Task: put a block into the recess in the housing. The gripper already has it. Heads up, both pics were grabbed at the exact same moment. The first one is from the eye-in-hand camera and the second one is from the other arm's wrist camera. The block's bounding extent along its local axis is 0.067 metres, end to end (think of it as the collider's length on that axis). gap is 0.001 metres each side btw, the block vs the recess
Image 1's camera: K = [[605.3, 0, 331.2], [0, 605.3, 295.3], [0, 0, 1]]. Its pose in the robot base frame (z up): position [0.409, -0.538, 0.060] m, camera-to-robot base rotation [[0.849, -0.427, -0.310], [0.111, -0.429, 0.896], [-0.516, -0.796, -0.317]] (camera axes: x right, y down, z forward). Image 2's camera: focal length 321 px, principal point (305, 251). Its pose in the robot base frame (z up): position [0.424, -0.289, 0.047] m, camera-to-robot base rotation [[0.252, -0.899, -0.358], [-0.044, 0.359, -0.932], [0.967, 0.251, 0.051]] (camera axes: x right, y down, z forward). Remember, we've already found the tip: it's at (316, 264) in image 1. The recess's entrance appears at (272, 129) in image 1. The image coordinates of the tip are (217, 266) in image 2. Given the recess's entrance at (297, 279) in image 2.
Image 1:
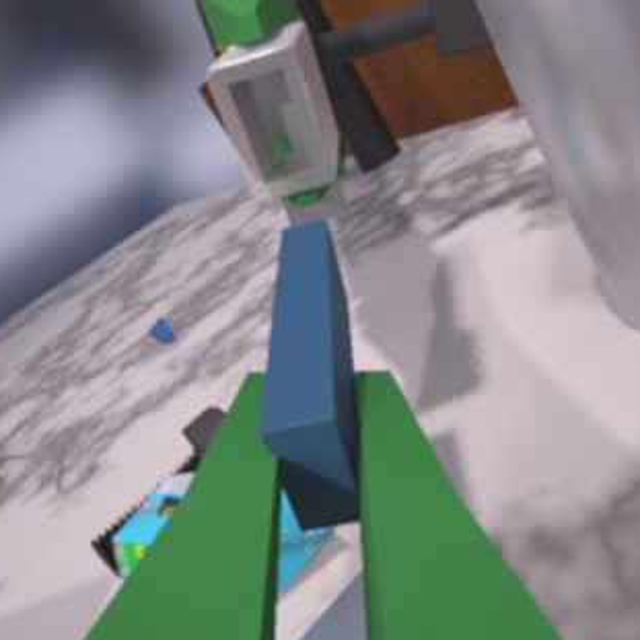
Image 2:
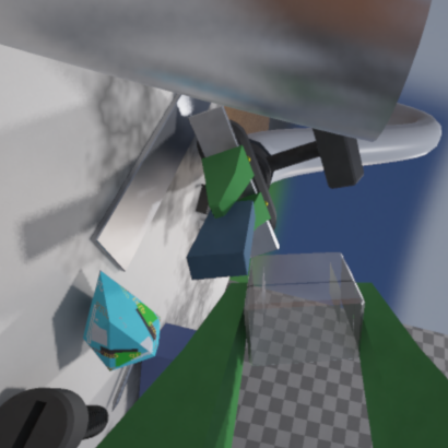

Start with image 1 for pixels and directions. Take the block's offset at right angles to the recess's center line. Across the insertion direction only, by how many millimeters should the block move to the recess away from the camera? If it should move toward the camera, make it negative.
-26 mm
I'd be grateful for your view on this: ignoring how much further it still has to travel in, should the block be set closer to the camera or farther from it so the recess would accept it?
closer
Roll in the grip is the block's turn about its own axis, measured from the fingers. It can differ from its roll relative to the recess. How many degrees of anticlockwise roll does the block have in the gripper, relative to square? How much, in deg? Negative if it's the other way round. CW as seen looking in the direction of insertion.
14
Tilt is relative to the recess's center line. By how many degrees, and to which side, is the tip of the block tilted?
3° to the left
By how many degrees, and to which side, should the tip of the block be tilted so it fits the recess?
3° to the right
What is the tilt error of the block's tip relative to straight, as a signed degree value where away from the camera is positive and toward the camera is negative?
+2°
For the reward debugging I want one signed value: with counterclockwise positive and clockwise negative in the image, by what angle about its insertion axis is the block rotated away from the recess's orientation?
-3°
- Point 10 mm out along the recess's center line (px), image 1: (267, 143)
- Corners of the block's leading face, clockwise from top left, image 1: (281, 228), (326, 218), (348, 298), (306, 307)
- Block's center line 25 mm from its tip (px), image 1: (316, 322)
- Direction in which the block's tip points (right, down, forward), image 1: [-0.02, -0.52, 0.85]
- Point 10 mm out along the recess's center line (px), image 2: (295, 267)
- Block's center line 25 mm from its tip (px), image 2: (225, 240)
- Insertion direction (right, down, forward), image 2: [0.09, 0.39, -0.92]
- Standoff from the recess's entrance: 11 mm
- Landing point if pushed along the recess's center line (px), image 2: (212, 280)
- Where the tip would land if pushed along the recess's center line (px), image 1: (318, 243)
